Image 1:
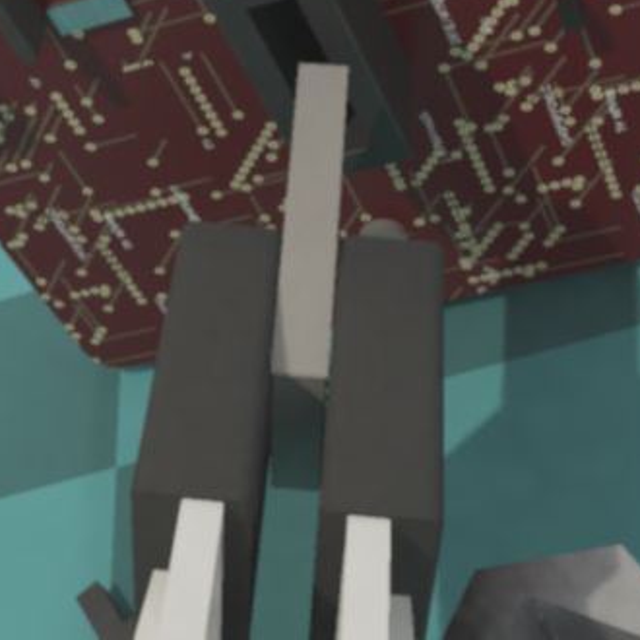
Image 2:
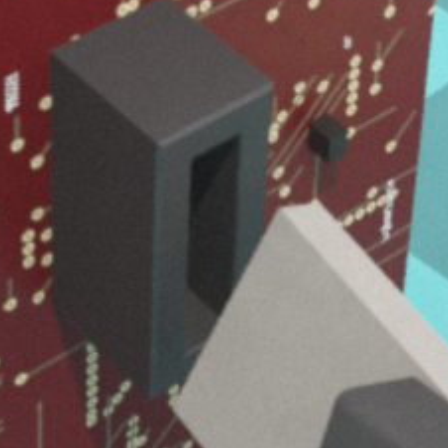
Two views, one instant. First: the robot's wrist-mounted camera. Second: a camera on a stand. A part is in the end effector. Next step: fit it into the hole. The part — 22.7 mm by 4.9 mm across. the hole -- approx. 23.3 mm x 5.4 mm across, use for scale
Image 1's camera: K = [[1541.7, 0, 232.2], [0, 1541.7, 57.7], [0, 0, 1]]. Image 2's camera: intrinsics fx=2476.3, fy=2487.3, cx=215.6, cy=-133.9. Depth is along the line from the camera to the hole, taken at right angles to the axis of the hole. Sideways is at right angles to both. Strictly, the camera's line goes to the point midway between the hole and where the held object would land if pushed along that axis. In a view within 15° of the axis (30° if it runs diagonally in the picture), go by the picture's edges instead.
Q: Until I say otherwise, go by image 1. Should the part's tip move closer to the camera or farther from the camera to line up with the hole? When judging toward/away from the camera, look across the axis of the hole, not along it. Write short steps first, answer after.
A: Image 1: tip at (320, 132), hole at (311, 81)
Image 2: tip at (243, 305), hole at (212, 247)
Let g be the gap along the axis, d the offset away from image 1's camera, and s the offset to the right in image 1
s ≈ 1.1 mm
In image 1 it looks 5.4 mm out along the axis: 0.69 g + 0.72 d = 5.4
In image 2 it looks 2.0 mm across the axis (down is positive): 0.83 d - 0.55 s = 2.0
Solving: g = 4.6 mm, d = 3.1 mm
Final answer: Closer
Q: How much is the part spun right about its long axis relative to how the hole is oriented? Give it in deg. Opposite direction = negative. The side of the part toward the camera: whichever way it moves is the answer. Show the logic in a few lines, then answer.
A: Across its tip, its midline runs from (297, 131) to (343, 134)
Matched to the hole, that would run from (299, 136) to (342, 128)
So it's rolled about 23° right
Final answer: 23
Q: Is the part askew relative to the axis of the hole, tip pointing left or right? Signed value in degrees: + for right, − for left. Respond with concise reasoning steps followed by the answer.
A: Tip at (320, 132)
30 mm back along its center line: (300, 387)
If it were straight, that would be at (314, 367)
The difference has a component of 12.6 px left
At about 10.85 px/mm, that's 12.6 / 10.85 = 1.2 mm
Its rear end leans asin(1.2 / 30) = 2° that way, so its tip points right
Final answer: 2
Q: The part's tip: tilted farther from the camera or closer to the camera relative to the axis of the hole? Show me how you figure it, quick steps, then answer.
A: Tip at (320, 132)
30 mm back along its center line: (300, 387)
If it were straight, that would be at (314, 367)
The difference has a component of 23.0 px farther from the camera
At about 6.43 px/mm, that's 23.0 / 6.43 = 3.6 mm
Its rear end leans asin(3.6 / 30) = 7° that way, so its tip points closer to the camera
Final answer: Closer
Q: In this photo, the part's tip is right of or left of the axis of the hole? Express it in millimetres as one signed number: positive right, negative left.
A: 1.1
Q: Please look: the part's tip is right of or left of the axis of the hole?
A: Right
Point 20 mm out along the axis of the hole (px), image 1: (306, 223)
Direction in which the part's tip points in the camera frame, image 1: [0.10, -0.76, 0.64]
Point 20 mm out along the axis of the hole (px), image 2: (368, 385)
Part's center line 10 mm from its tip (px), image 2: (311, 386)
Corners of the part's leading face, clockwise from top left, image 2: (278, 206), (318, 201), (210, 399), (170, 406)
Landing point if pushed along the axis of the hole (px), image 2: (210, 275)
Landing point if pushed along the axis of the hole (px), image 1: (321, 102)
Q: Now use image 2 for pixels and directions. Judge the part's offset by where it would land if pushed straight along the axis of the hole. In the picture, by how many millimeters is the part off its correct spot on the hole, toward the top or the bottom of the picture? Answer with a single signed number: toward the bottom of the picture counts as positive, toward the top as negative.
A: +2.0 mm
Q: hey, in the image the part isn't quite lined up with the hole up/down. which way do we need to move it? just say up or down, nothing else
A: up
